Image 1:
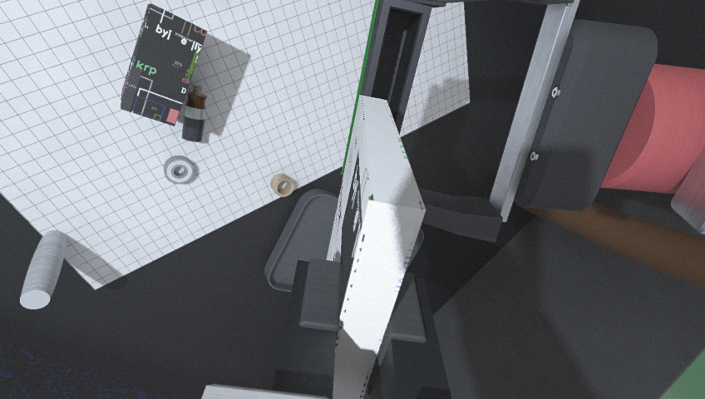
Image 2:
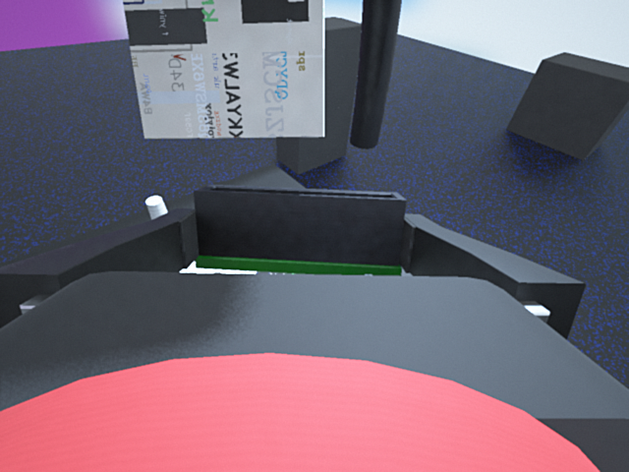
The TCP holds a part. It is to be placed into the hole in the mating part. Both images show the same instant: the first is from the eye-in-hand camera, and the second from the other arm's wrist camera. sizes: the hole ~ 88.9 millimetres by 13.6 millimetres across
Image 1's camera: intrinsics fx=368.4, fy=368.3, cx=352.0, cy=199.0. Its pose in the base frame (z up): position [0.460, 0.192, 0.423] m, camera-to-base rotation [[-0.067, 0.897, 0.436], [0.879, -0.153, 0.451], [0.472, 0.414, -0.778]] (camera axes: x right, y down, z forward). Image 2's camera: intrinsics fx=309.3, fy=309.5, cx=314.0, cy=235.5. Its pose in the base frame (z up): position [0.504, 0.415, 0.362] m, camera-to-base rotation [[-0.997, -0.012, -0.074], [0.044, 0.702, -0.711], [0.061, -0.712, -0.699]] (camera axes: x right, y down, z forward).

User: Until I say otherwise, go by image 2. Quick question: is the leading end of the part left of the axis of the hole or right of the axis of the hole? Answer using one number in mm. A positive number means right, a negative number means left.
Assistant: -31.0
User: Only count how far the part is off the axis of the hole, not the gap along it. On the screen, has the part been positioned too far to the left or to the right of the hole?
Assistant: It has been positioned too far to the left.
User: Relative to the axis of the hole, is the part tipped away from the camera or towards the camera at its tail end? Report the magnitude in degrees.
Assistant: 1° away
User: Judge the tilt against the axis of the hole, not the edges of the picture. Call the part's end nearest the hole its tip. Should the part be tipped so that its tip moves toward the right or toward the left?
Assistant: Its tip should move toward the left.
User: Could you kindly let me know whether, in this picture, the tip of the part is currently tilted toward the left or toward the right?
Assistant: The tip is tilted toward the right.
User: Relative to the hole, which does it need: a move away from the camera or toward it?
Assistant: toward
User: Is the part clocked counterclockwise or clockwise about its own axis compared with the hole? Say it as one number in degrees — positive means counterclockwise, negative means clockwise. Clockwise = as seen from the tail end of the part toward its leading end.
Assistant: 0
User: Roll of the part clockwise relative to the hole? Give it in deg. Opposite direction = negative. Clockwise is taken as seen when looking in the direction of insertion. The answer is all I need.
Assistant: 0
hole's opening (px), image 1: [383, 111]
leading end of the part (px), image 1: [353, 189]
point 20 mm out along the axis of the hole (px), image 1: [387, 121]
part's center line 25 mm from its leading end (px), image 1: [353, 217]
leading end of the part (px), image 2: [236, 137]
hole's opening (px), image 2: [300, 191]
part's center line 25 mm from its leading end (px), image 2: [231, 82]
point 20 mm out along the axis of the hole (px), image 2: [301, 148]
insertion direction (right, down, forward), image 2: [-0.03, 0.96, 0.29]
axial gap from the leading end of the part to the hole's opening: 24.0 mm
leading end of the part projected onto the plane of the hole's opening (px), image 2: [238, 186]
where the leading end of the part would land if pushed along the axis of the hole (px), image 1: [352, 170]
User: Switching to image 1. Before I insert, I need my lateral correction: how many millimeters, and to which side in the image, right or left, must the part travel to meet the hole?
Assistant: 20.5 mm, right
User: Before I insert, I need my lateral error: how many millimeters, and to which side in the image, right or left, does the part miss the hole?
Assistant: 20.5 mm, left
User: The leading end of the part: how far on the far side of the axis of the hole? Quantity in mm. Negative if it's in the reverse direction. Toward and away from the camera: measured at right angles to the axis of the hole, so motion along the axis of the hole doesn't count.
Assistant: 27.9
